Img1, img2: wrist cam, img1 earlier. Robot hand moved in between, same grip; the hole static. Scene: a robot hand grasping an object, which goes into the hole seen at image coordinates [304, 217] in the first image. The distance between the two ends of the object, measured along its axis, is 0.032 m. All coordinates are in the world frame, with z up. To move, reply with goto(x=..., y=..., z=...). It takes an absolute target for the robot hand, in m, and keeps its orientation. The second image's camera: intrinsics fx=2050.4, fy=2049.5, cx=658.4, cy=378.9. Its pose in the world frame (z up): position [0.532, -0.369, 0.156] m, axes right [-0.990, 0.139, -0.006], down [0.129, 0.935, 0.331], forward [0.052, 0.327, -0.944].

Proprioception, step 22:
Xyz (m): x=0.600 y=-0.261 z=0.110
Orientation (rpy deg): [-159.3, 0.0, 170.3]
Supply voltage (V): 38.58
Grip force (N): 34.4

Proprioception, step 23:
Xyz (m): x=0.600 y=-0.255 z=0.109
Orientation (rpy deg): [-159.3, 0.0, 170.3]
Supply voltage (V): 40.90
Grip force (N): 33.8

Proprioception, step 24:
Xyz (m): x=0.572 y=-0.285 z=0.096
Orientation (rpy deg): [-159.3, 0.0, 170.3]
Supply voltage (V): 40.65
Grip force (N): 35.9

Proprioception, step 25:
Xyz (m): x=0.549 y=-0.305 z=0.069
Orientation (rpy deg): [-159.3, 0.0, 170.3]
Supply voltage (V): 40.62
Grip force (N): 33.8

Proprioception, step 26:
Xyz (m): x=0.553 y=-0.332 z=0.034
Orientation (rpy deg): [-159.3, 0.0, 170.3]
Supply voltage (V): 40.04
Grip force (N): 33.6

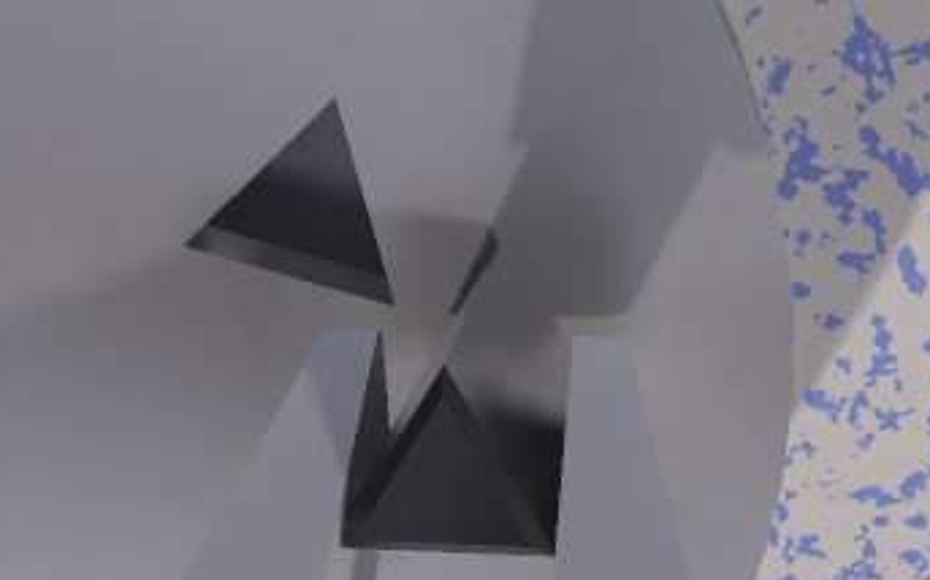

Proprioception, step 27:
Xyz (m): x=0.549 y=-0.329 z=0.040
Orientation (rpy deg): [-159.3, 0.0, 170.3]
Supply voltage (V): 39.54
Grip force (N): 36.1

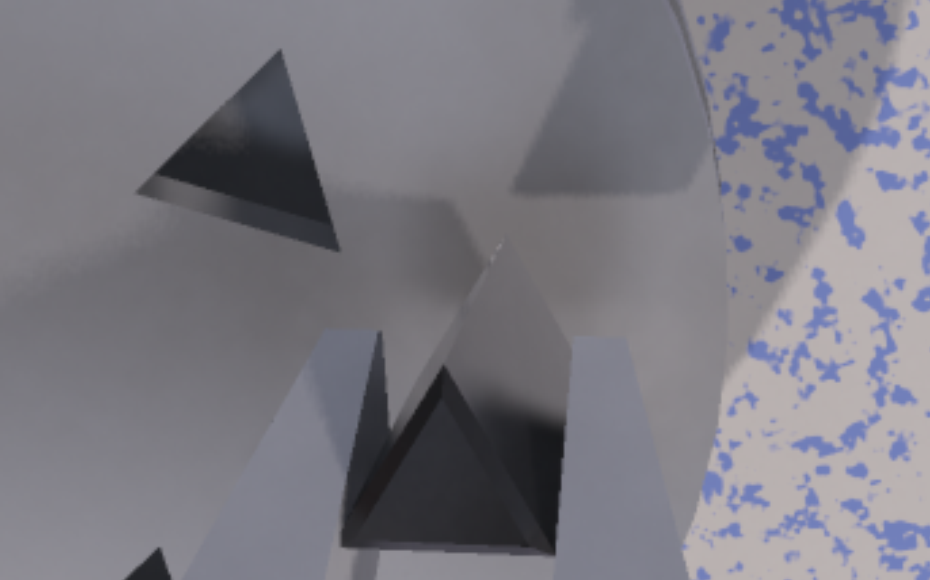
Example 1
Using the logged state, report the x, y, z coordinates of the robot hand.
x=0.549 y=-0.329 z=0.040
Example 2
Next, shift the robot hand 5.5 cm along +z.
goto(x=0.549, y=-0.329, z=0.095)
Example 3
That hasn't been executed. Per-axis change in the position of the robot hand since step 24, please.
x=-0.023 y=-0.044 z=-0.056
